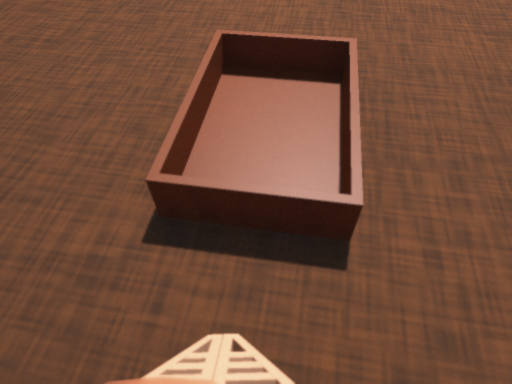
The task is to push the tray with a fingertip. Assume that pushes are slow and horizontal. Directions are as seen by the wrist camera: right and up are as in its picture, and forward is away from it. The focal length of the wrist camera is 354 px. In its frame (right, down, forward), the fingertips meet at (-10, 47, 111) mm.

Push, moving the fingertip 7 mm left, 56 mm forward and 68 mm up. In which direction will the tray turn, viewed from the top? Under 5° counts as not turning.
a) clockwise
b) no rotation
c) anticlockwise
a
